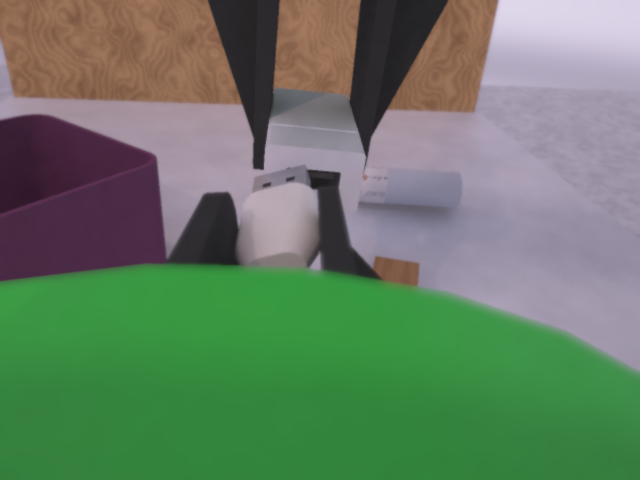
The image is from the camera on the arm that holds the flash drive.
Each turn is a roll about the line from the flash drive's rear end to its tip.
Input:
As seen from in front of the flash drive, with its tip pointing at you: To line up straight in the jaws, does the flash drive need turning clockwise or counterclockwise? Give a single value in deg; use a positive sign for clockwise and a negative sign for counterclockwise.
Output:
-12
